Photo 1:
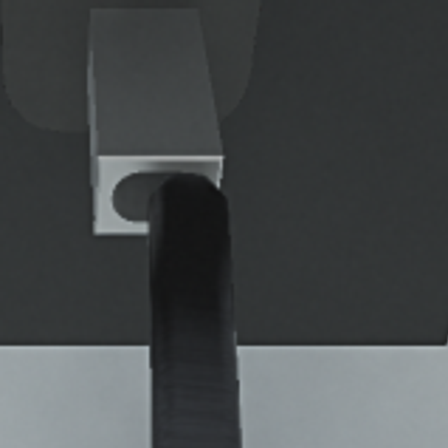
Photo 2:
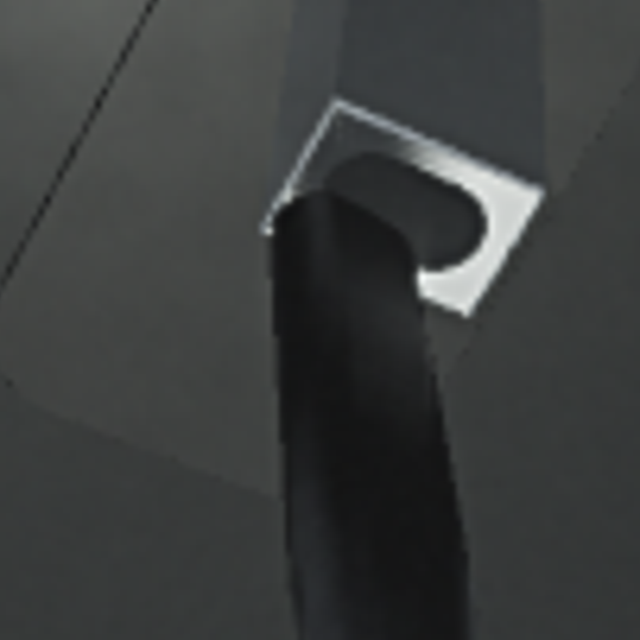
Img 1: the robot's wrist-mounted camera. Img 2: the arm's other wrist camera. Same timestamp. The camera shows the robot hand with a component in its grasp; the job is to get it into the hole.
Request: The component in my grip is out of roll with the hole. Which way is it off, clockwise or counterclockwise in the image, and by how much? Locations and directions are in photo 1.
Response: Clockwise, by 6°.

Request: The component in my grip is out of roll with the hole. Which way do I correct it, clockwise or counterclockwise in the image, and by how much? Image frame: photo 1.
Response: Counterclockwise, by 6°.

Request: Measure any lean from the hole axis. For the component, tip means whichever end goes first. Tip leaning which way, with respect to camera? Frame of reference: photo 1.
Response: Toward the camera.

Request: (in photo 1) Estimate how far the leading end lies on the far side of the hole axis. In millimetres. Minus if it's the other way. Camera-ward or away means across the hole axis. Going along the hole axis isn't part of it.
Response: -1.7

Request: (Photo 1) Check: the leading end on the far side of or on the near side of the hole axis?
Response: Near side

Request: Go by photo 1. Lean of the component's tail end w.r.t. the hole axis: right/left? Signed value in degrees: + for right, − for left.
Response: -4

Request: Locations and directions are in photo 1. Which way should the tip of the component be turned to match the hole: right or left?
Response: Left
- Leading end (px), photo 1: (187, 183)
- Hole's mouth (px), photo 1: (157, 197)
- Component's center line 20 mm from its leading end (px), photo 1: (191, 294)
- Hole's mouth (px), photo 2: (403, 213)
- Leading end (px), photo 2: (339, 222)
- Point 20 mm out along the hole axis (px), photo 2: (394, 376)
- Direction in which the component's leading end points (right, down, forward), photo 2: [-0.19, -0.31, 0.93]
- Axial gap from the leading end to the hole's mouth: 0.5 mm
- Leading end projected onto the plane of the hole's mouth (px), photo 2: (339, 218)
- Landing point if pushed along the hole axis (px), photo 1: (187, 181)
